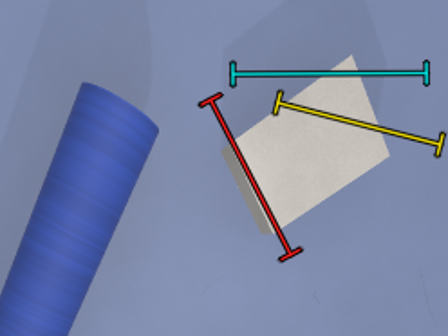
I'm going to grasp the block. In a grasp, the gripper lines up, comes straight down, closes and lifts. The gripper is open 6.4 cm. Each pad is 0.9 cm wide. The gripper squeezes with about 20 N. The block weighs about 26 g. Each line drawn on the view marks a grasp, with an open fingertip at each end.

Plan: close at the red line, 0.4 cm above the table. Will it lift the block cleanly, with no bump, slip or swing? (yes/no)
yes
